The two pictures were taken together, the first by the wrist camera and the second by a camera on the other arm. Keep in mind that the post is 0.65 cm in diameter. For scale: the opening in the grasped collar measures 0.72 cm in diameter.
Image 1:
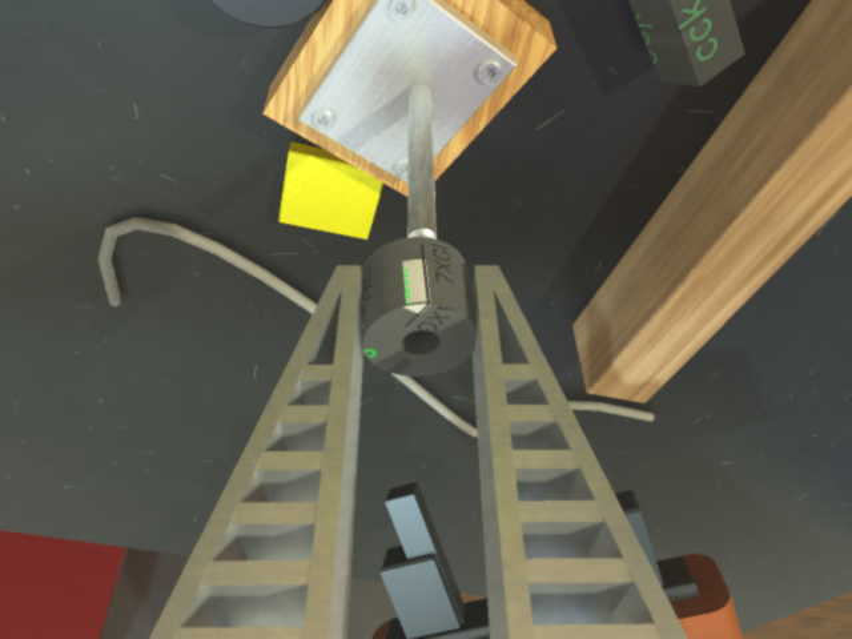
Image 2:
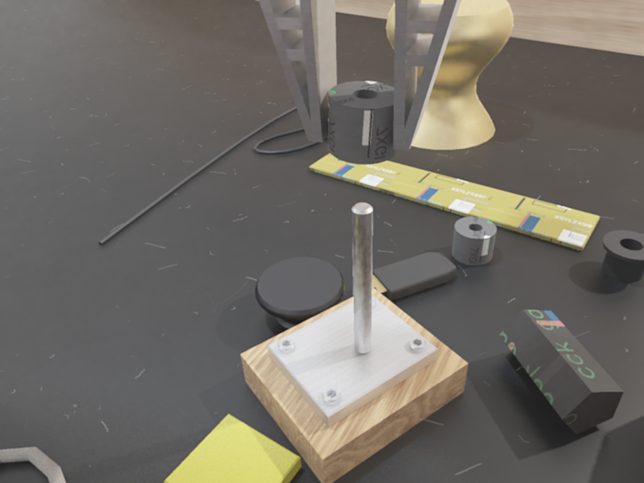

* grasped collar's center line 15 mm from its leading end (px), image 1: (420, 333)
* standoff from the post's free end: 17 mm
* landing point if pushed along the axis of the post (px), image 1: (414, 220)
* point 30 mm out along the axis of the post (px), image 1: (423, 347)
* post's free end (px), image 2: (362, 206)
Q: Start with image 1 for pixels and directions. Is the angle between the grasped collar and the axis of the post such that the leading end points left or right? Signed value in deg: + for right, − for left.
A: -4
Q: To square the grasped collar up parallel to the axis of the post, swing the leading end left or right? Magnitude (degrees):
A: right, 4°
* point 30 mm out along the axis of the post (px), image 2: (361, 114)
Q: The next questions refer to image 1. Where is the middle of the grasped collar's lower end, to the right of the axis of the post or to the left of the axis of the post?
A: left
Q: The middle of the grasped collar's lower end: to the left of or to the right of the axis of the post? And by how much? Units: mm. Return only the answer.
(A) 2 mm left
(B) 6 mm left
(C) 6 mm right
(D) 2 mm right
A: A
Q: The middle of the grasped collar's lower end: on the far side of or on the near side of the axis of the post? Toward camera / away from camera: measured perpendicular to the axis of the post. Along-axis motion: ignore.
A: near side
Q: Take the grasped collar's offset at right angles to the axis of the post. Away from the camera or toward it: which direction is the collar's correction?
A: Away from the camera.
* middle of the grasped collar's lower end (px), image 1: (414, 275)
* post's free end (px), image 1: (422, 242)
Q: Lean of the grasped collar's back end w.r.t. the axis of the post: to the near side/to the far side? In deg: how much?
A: far side, 1°
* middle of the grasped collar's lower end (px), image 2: (361, 148)
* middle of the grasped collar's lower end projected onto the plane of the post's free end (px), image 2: (362, 195)
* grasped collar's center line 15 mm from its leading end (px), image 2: (365, 101)
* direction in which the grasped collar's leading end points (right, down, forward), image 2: [-0.01, 0.80, 0.60]
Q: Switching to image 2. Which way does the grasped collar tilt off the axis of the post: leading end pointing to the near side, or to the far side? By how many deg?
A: far side, 2°
